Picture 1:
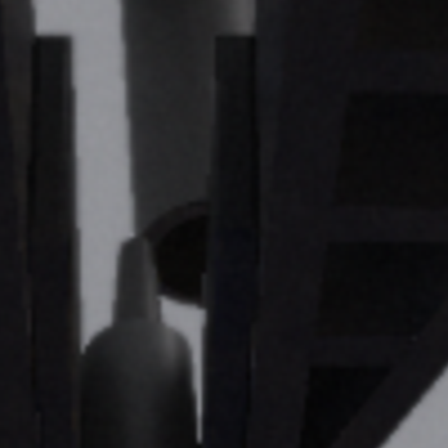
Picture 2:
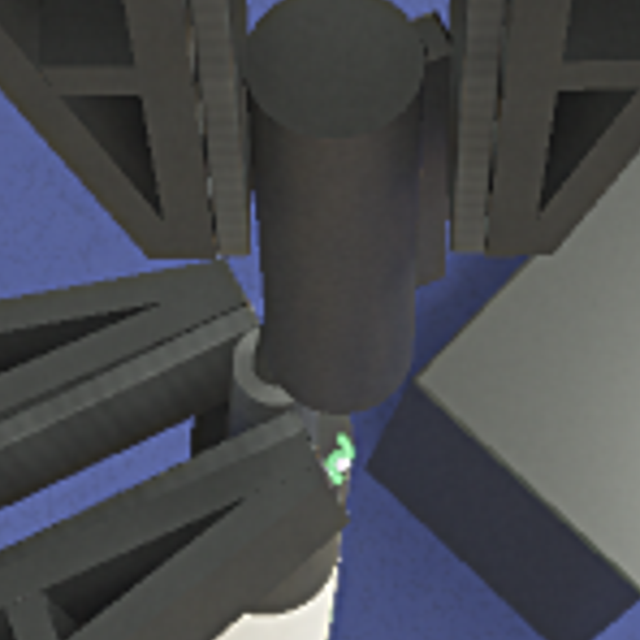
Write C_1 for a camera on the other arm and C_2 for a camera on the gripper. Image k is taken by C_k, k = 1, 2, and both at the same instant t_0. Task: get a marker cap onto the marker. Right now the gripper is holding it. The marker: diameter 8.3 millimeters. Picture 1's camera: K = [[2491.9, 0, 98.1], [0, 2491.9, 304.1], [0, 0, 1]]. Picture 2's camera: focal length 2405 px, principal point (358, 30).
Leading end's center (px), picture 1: (215, 257)
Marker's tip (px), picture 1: (135, 249)
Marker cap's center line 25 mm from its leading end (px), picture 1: (195, 29)
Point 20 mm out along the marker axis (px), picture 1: (130, 71)
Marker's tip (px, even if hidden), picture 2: (280, 308)
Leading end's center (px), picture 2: (340, 348)
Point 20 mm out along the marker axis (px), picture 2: (287, 190)
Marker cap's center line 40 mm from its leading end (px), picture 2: (334, 88)
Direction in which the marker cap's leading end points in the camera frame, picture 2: [0.00, 0.54, 0.84]
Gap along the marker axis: 1.9 mm
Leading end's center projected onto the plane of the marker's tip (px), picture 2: (339, 358)
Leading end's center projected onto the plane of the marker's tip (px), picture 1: (216, 275)
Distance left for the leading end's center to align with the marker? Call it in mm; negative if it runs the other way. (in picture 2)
5.1
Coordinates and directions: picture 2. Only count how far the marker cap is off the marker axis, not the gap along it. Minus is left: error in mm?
5.1 mm
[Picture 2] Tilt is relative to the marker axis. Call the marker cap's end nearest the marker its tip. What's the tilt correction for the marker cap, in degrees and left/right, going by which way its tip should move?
3.3° left
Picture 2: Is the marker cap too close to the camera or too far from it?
Too close
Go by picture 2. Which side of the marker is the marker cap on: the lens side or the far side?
the lens side
